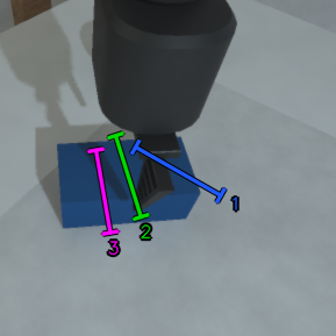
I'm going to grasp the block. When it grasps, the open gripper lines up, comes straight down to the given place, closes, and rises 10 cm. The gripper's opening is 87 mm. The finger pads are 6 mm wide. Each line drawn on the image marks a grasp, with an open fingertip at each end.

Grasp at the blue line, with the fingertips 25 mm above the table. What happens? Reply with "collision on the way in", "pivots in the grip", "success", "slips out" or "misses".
slips out
